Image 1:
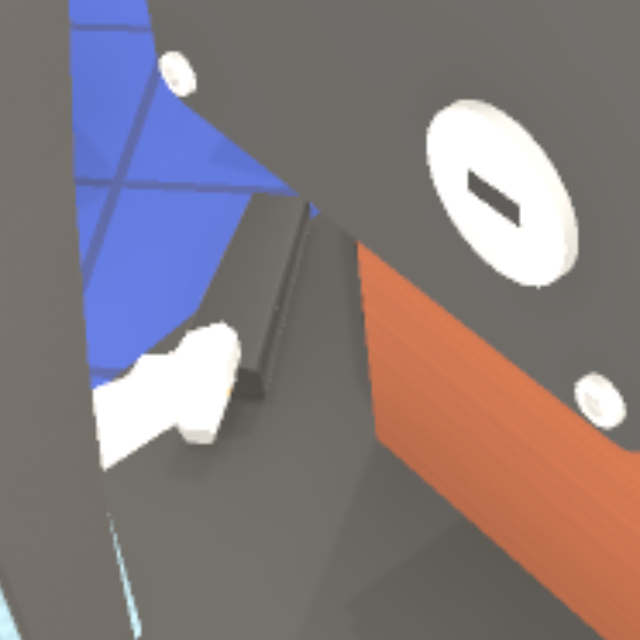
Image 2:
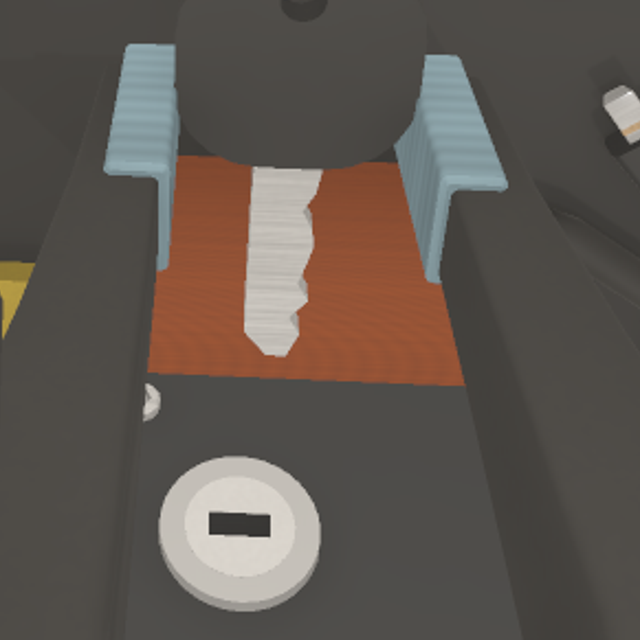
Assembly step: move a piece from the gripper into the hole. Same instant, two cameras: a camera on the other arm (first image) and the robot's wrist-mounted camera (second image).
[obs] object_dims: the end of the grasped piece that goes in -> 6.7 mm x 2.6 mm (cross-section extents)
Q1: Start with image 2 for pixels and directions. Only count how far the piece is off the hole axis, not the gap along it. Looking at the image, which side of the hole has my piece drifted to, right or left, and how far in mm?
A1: Right, 2.6 mm

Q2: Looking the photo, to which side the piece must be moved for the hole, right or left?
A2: Left
